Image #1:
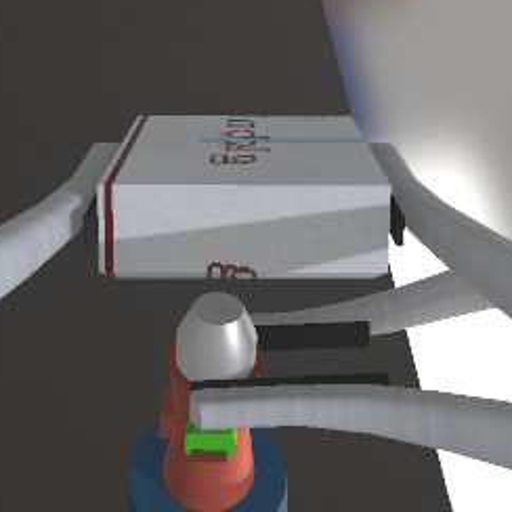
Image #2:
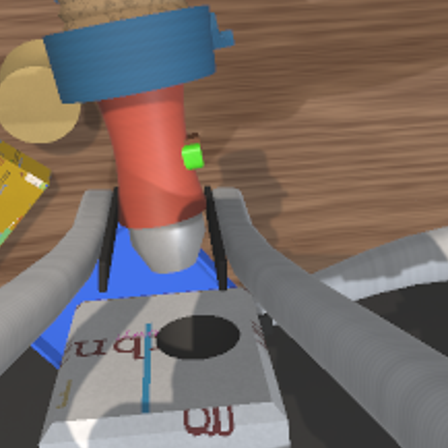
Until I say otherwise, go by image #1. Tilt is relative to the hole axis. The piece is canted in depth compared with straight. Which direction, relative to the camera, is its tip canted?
Toward the camera
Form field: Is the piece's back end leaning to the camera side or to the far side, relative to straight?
The back end leans 6.1° to the far side.
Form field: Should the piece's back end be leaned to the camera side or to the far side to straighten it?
The back end should be leaned 6.1° to the camera side.
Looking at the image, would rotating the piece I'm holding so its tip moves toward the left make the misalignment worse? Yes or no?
No
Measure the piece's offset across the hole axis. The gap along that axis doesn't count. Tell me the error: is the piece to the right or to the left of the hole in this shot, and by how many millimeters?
To the left, 3.0 millimeters
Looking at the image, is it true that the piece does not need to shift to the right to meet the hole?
No
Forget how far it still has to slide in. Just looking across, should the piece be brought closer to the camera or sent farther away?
closer
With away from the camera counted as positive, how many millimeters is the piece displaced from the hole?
3.5 mm
